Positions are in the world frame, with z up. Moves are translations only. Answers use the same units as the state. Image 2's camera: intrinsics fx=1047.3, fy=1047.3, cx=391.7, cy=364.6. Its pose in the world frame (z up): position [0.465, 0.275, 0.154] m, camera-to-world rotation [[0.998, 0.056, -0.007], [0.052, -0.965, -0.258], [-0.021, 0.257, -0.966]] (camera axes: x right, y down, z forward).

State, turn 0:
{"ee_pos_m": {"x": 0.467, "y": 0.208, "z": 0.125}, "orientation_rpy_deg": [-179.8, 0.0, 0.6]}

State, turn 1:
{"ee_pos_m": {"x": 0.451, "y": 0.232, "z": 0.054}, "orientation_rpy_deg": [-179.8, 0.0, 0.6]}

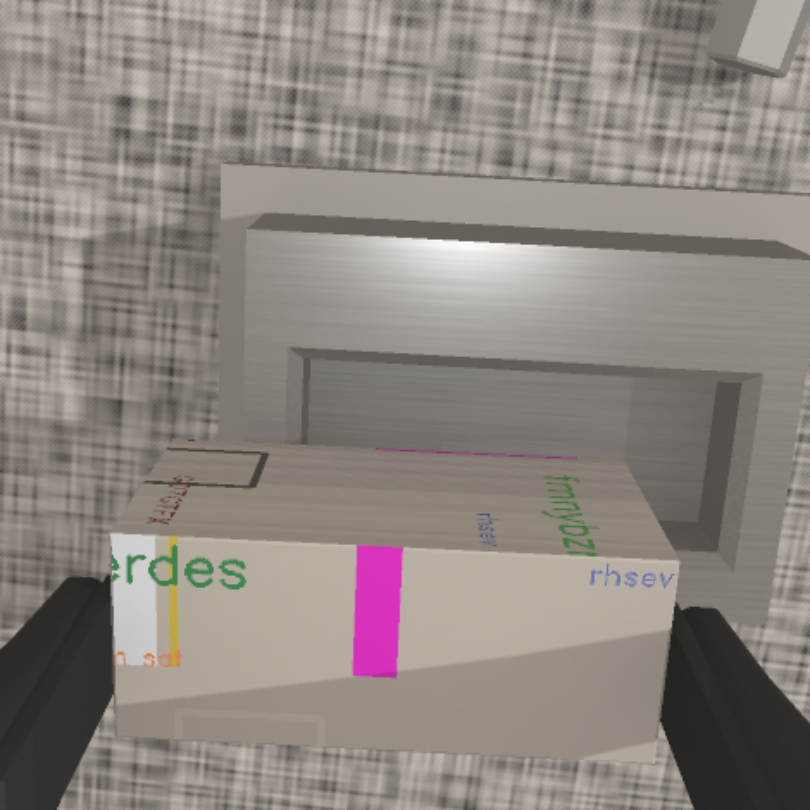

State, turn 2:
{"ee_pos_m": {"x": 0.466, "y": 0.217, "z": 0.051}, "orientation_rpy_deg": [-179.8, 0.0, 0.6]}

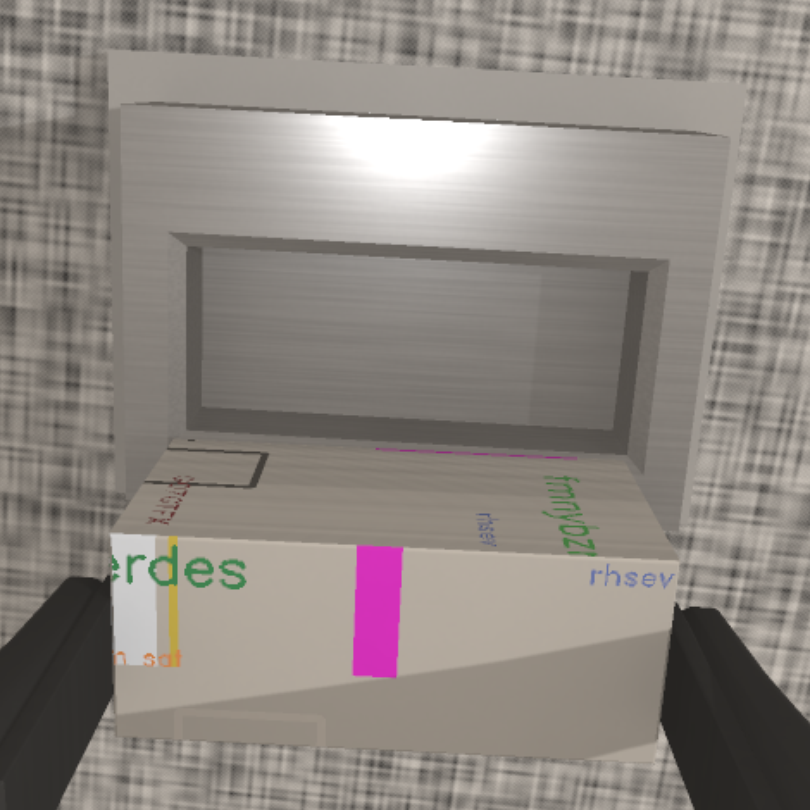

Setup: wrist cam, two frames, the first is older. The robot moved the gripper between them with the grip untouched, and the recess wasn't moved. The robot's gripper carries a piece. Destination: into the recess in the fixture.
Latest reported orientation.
[-179.8, 0.0, 0.6]

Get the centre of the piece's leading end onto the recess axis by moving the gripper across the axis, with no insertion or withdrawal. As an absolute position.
{"x": 0.467, "y": 0.240, "z": 0.051}

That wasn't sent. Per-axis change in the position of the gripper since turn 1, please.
{"x": 0.015, "y": -0.015, "z": -0.003}

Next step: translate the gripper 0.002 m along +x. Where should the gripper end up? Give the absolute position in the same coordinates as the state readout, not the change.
{"x": 0.468, "y": 0.217, "z": 0.051}
